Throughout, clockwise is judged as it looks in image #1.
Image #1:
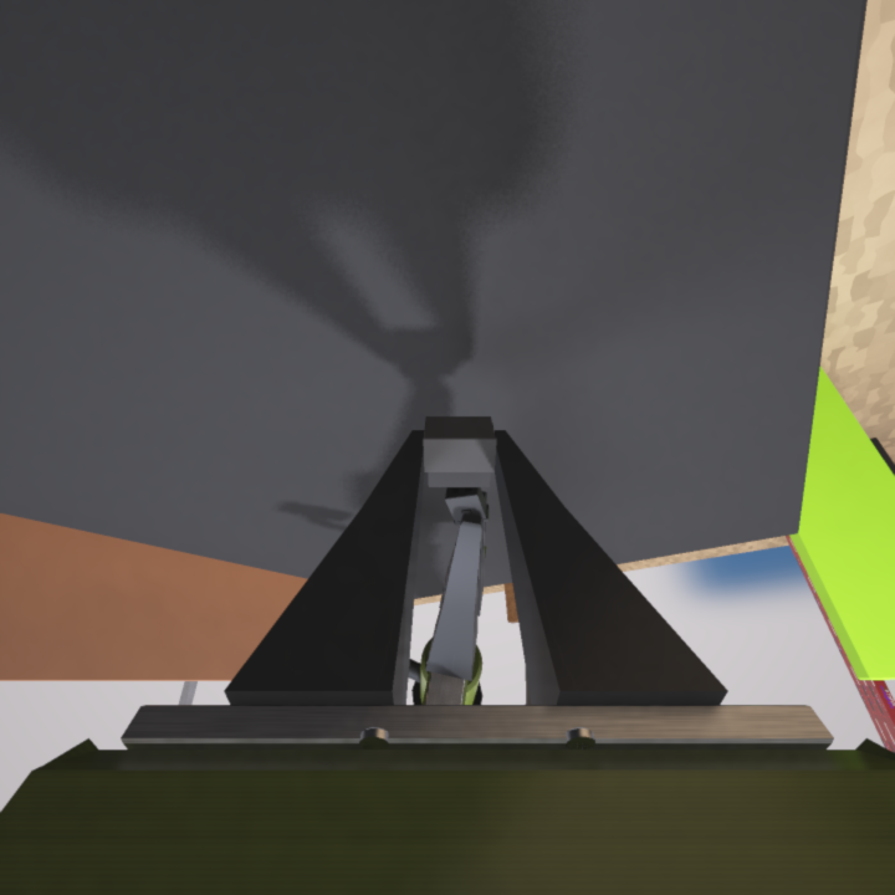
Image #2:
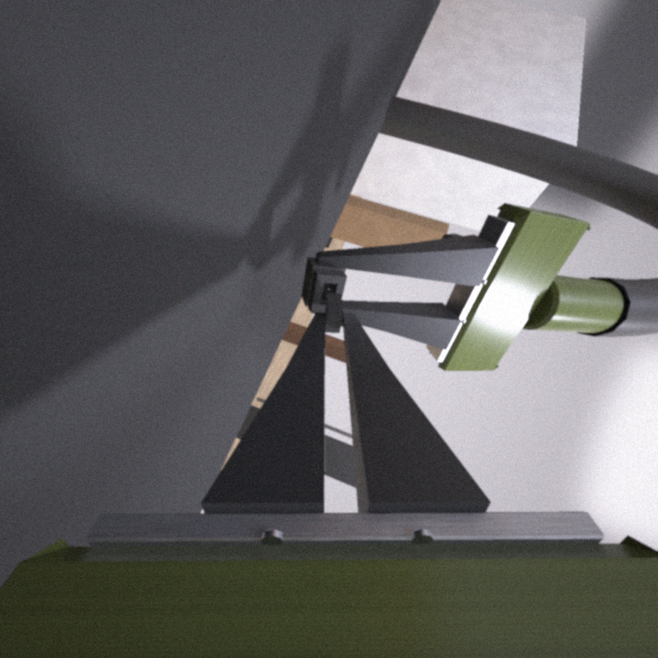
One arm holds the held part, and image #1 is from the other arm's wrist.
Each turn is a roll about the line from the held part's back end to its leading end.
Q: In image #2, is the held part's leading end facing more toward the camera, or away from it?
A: Away
